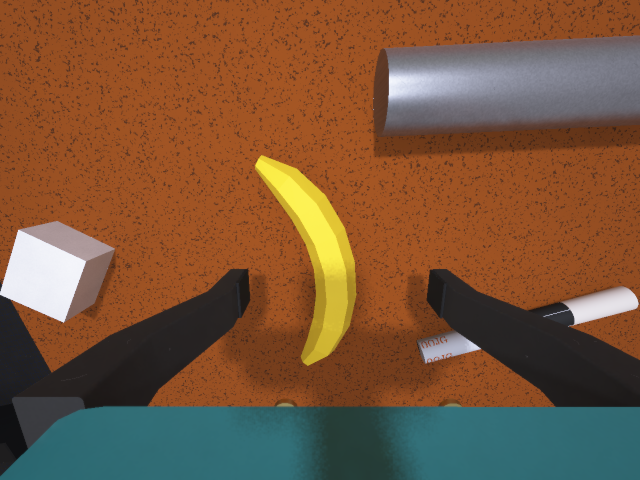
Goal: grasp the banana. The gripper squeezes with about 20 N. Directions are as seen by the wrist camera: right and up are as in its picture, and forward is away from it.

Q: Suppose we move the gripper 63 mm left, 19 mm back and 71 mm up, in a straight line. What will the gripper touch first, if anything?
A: Nothing

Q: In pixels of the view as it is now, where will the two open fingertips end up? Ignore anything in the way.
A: [105, 139] and [308, 139]

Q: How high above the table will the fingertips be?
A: 43 mm

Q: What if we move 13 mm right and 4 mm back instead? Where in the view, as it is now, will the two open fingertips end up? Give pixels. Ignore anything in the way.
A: [272, 286] and [456, 286]

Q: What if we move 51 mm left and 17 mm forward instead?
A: [170, 280] and [331, 280]

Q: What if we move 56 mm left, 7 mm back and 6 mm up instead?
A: [135, 276] and [322, 276]

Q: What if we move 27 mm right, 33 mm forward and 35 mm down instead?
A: [303, 331] and [450, 331]

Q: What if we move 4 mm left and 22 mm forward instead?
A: [251, 279] and [407, 279]

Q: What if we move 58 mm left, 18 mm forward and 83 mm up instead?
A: [159, 141] and [319, 141]
